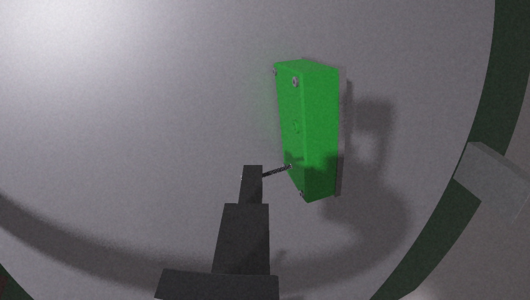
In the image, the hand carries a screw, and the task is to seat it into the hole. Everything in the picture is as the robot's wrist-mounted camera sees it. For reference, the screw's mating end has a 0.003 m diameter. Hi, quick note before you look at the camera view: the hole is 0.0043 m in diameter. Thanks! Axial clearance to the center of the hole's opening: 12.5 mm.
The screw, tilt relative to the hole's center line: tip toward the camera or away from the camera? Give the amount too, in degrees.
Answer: Unclear from this view: somewhere between 24.0° toward and 6.0° away. A closer look or another angle would help.
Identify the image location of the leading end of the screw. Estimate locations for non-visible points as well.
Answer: x=291, y=166
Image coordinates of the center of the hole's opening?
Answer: x=294, y=127
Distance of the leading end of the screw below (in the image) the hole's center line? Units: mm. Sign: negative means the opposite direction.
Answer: 21.2
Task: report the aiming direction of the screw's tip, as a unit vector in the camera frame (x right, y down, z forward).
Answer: [0.95, -0.31, -0.01]
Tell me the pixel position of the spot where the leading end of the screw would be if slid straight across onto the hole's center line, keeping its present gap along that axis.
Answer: x=274, y=131
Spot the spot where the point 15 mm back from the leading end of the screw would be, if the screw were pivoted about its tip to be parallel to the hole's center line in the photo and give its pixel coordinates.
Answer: x=264, y=173
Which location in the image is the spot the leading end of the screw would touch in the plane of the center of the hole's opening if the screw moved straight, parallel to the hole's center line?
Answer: x=313, y=160
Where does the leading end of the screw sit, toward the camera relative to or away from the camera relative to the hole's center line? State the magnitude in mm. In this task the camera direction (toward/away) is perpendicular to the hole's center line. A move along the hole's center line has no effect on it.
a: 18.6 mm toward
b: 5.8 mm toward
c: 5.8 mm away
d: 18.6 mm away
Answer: a
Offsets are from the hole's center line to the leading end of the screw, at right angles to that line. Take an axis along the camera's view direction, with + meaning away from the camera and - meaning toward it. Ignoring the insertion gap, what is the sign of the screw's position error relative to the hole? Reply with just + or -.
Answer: -
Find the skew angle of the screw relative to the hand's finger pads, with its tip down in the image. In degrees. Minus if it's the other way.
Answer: -16.2
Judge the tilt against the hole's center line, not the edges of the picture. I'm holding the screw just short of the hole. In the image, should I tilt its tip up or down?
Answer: Down
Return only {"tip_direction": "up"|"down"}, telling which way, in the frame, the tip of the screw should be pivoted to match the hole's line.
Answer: {"tip_direction": "down"}
